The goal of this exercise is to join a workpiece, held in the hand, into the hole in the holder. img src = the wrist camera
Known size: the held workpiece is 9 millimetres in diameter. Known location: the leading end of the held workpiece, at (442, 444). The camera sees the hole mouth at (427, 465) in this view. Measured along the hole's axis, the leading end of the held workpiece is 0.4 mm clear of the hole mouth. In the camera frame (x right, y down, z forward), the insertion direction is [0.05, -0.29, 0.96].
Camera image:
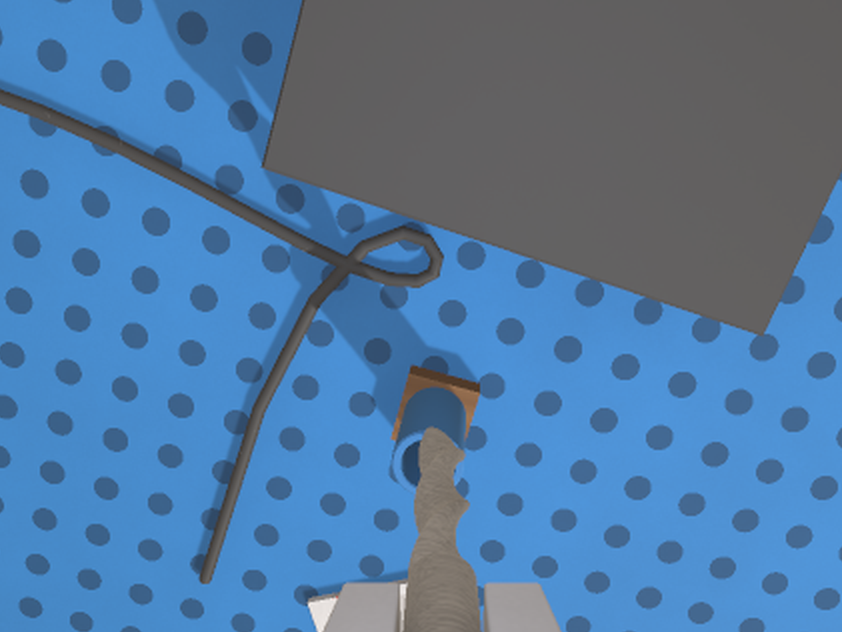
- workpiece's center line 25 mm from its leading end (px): (442, 495)
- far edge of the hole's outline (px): (424, 489)
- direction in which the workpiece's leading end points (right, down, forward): [0.00, -0.22, 0.98]
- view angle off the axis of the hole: 26°
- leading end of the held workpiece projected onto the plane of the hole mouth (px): (442, 443)
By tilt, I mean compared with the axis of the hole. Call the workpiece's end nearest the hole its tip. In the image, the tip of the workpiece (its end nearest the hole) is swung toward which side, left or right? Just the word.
left
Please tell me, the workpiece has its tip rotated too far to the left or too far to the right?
Too far to the left.
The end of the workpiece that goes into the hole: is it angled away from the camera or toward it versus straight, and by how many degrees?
Away from the camera, 5°
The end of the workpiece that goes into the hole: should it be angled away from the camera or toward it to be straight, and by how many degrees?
Toward the camera, 5°
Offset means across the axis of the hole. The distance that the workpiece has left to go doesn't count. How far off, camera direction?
5 mm too close to the camera.
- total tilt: 5°
